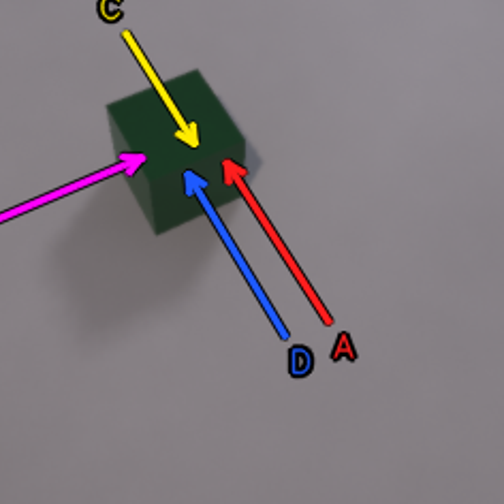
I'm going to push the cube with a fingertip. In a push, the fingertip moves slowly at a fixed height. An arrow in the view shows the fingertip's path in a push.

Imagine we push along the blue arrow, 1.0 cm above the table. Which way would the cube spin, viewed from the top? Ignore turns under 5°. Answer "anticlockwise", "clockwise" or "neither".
neither
